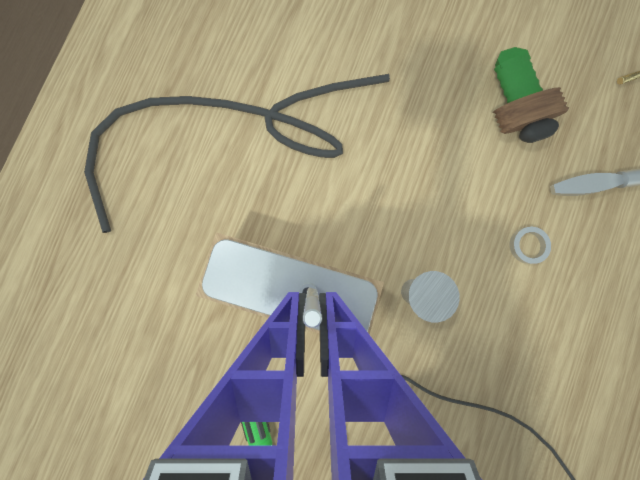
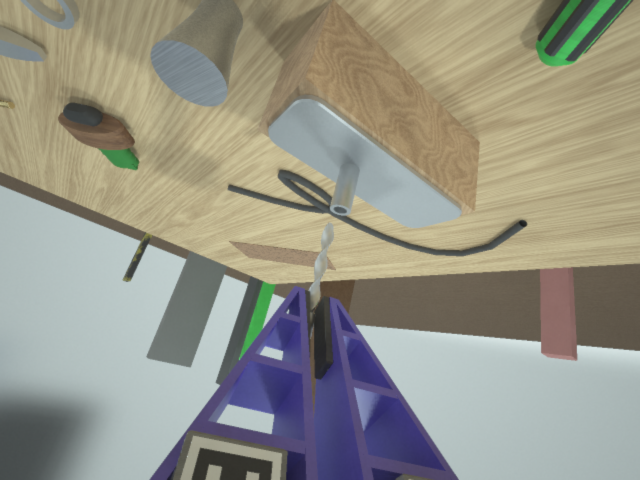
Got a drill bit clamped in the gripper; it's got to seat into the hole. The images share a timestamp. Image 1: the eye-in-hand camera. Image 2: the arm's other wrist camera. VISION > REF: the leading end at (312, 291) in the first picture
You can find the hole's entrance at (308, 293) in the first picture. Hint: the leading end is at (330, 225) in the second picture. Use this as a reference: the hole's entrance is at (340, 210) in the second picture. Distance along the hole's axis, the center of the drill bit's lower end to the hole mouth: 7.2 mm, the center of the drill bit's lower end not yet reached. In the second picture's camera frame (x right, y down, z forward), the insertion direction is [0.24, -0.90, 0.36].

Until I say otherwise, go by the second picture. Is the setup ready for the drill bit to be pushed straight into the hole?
No. Shift the drill bit 2.3 mm right. Then slide it straight in.
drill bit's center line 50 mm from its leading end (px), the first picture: (312, 310)
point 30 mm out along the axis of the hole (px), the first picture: (307, 299)
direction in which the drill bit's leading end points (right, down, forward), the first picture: [0.00, 0.05, 1.00]
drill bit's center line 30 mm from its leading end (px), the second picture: (312, 299)
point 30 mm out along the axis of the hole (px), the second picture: (322, 281)
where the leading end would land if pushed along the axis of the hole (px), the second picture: (334, 209)
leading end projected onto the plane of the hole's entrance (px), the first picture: (312, 290)
